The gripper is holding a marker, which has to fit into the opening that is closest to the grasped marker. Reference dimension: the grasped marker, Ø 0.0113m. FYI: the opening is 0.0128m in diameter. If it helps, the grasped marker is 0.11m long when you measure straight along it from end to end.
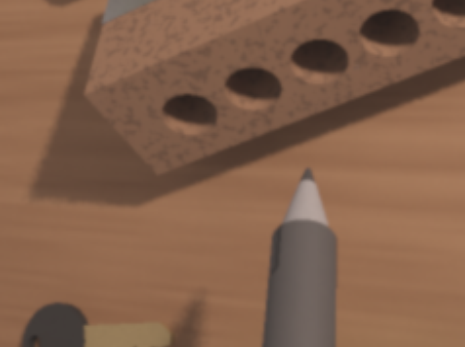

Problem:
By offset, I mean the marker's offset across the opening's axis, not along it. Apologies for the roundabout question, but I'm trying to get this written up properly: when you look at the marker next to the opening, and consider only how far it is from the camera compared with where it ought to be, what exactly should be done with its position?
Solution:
Move it farther from the camera
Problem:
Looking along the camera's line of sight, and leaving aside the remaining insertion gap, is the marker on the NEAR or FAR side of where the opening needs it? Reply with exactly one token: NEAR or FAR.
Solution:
NEAR
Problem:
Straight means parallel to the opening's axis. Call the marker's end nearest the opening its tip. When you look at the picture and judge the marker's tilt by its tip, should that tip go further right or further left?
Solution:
The tip should go further left.
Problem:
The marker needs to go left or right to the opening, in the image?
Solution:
Right
